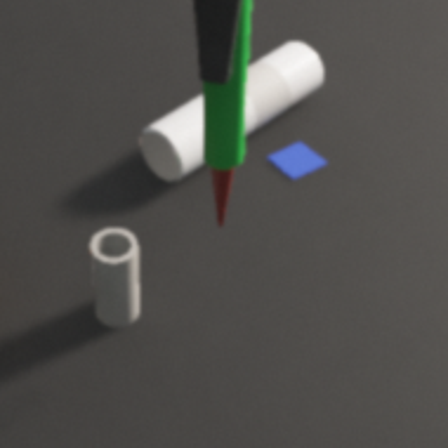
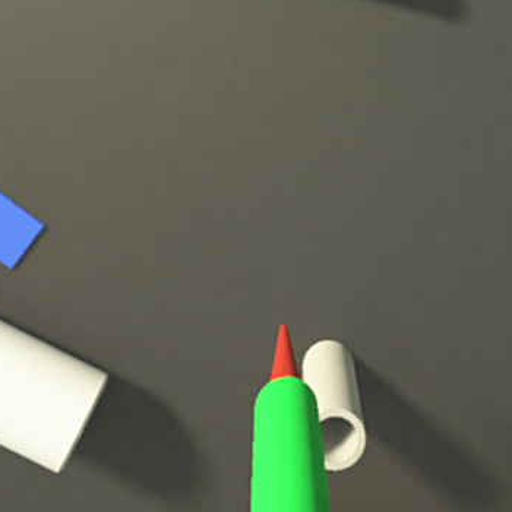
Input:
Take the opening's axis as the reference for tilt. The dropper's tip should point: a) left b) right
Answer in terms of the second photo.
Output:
b
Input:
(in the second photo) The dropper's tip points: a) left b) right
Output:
a
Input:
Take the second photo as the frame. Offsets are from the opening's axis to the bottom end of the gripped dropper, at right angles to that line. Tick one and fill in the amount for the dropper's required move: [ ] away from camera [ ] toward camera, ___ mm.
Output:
Away from camera, 34.3 mm
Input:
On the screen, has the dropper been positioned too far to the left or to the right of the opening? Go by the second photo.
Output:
It has been positioned too far to the left.
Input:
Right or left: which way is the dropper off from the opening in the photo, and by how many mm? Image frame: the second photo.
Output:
Left, 12.1 mm
